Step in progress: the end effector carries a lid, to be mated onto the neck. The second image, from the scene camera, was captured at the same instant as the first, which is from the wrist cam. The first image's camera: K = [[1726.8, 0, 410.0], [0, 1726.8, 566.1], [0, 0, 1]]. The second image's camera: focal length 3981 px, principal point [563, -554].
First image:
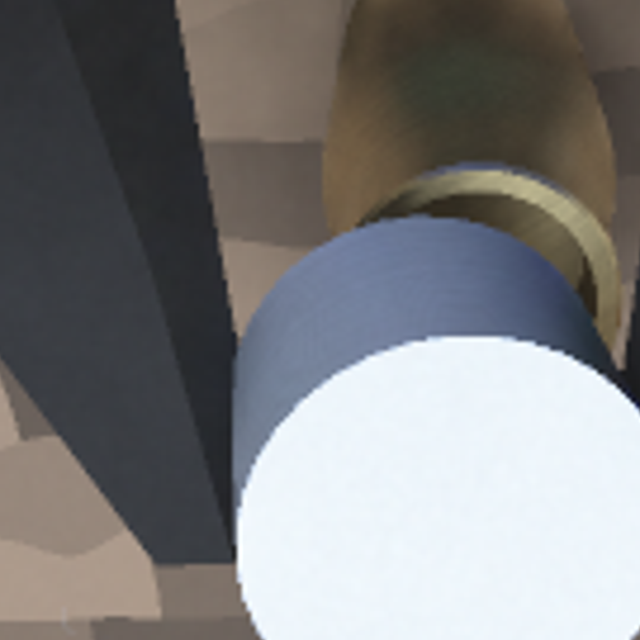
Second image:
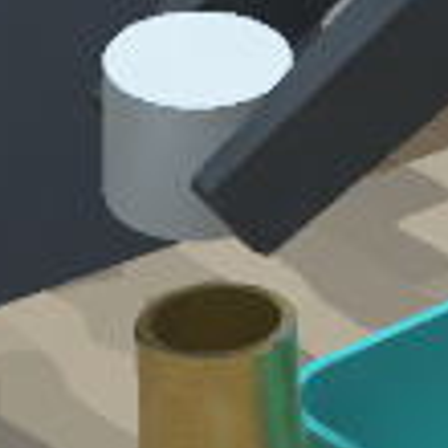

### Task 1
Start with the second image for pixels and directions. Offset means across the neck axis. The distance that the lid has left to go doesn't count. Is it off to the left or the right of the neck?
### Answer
left
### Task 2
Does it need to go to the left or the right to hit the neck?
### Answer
right
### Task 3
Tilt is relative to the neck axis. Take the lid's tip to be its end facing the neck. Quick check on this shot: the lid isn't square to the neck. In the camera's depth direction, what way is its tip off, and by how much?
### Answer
Away from the camera, 6°
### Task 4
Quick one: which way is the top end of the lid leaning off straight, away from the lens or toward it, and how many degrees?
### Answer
Toward the lens, 6°
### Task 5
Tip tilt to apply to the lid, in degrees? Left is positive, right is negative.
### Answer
-3°
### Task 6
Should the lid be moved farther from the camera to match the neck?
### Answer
No
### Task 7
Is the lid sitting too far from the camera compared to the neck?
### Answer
Yes
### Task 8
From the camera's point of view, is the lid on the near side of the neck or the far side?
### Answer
The far side.
